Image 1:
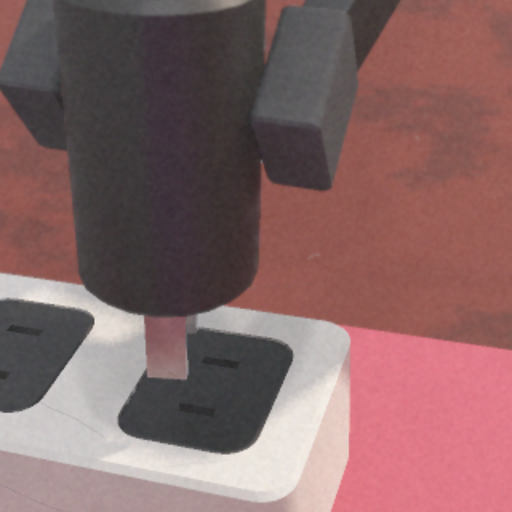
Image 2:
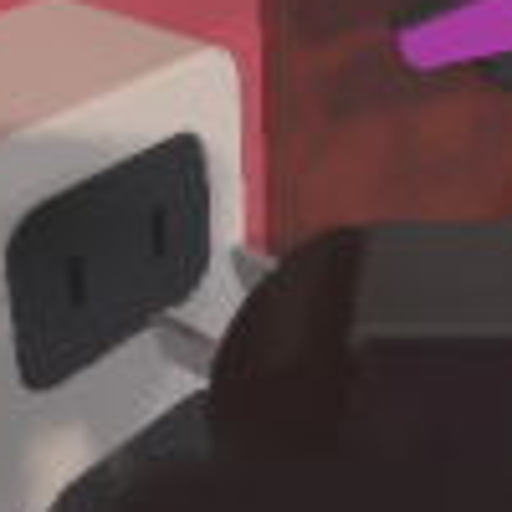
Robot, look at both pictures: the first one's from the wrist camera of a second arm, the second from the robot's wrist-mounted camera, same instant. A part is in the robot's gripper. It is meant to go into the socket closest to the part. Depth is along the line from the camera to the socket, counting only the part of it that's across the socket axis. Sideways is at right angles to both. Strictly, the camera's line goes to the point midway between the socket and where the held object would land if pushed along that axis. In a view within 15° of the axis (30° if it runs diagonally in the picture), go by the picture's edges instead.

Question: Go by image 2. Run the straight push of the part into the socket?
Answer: No. Tilt the part's rear end 5° away from the camera, pivoting on its tip. Turn it 13° clockwise, as seen from its rear end. Shift the part 5.5 mm toward the camera. Then push it straight in.
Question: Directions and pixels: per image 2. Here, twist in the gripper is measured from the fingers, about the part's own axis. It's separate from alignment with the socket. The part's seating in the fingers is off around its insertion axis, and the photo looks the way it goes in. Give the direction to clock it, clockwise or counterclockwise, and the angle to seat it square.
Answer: clockwise, 13°
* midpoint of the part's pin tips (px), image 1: [173, 353]
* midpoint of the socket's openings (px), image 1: [208, 385]
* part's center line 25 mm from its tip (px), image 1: [168, 218]
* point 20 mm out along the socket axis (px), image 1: [198, 290]
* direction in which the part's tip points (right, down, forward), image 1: [-0.01, 0.82, 0.57]
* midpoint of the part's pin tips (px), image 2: [199, 297]
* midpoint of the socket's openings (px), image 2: [118, 257]
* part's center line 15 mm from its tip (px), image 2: [291, 343]
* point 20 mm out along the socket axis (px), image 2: [247, 317]
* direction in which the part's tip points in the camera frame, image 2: [-0.80, -0.22, 0.56]
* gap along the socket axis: 9.1 mm
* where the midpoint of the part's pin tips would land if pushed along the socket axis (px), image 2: [144, 272]
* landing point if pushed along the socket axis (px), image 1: [178, 395]
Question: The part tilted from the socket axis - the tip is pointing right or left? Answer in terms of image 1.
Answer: left
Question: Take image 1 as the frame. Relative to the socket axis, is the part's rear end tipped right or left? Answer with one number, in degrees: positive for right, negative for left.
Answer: 4
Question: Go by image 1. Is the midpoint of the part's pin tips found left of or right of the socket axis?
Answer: left
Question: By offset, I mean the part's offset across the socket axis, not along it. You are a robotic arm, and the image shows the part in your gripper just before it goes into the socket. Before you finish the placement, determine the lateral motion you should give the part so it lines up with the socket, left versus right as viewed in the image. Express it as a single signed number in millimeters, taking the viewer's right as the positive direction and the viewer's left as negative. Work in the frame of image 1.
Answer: +5.2 mm
